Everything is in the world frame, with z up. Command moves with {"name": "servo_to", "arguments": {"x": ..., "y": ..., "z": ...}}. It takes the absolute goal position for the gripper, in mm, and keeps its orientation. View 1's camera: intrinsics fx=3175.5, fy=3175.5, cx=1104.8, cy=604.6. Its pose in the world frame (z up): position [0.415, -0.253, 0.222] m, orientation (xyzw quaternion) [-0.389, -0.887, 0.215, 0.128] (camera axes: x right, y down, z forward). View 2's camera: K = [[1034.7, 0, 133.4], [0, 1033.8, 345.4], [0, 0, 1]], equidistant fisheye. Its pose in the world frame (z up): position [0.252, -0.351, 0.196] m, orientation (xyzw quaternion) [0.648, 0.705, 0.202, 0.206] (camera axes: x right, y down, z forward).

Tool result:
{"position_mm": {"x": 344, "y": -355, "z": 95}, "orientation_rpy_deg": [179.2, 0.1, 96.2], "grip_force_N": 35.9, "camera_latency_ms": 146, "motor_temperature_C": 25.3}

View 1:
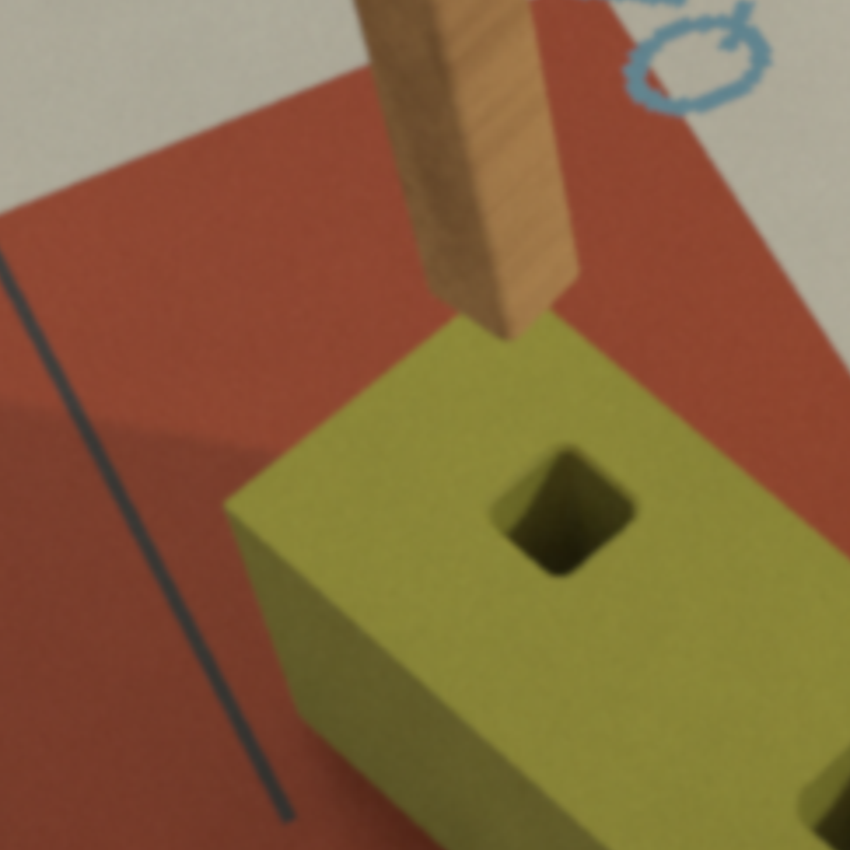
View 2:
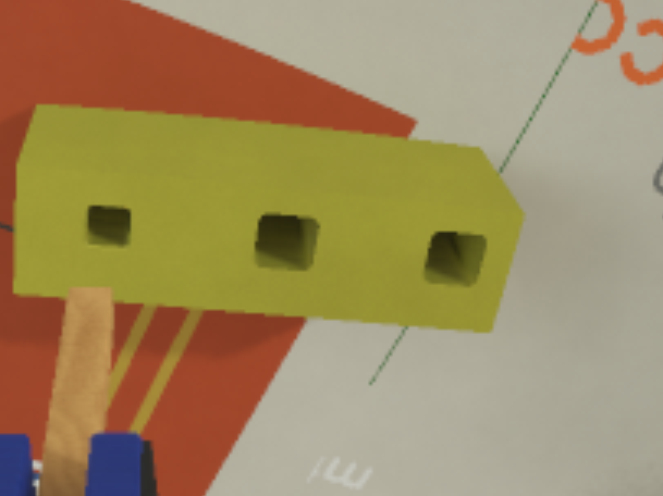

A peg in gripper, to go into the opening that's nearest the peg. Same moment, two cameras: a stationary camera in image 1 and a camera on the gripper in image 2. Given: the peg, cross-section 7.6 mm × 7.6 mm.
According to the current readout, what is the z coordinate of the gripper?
95 mm

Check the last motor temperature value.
25.3 C

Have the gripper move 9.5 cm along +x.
{"name": "servo_to", "arguments": {"x": 439, "y": -355, "z": 95}}

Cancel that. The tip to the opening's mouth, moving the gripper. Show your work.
Now at {"x": 344, "y": -355, "z": 95}
Move by {"x": 0, "y": 1, "z": -29}
x: 344 + 0 = 344
y: -355 + 1 = -354
z: 95 - 29 = 66
Answer: {"name": "servo_to", "arguments": {"x": 344, "y": -354, "z": 66}}
